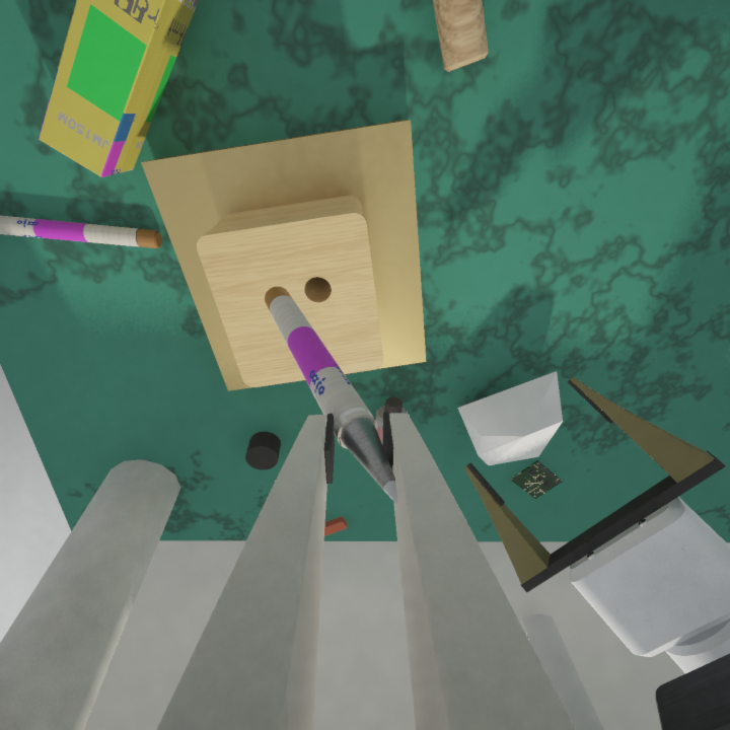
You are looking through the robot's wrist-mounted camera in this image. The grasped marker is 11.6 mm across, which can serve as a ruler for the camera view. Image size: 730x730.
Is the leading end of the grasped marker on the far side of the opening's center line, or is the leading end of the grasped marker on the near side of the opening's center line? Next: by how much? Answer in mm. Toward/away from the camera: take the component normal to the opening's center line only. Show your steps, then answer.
Leading end at [276, 297], opening at [317, 289]
Gap along the axis ≈ 35.1 mm
Pushed straight in, it lands at [284, 272]
Its miss has a component of 9.1 px to the near side
Scale that way ≈ 1.76 px/mm
Offset = 9.1 / 1.76 = 5.2 mm
Answer: near side, 5.2 mm
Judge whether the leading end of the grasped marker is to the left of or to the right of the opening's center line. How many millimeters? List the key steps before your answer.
Leading end at [276, 297], opening at [317, 289]
Gap along the axis ≈ 35.1 mm
Pushed straight in, it lands at [284, 272]
Its miss has a component of 36.0 px left
Scale that way ≈ 1.88 px/mm
Offset = 36.0 / 1.88 = 19.1 mm
Answer: left, 19.1 mm
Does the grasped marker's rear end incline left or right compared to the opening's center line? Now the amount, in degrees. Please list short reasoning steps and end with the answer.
Leading end at [276, 297]
50 mm back along its center line: [306, 347]
If it were straight, that would be at [259, 350]
The difference has a component of 45.5 px right
At about 2.84 px/mm, that's 45.5 / 2.84 = 16.0 mm
Its rear end leans asin(16.0 / 50) = 19° that way, so its leading end points left
Answer: right, 19 degrees
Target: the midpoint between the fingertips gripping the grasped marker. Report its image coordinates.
[358, 428]
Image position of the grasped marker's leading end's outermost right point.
[286, 298]
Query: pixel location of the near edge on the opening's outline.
[320, 277]
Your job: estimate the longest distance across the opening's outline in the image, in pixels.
27 px
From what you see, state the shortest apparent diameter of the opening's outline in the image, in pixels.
25 px
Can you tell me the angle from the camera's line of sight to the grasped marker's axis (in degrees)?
24 degrees
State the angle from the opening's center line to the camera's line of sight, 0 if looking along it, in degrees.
21 degrees
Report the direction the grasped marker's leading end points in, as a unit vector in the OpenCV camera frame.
[-0.39, -0.49, 0.78]
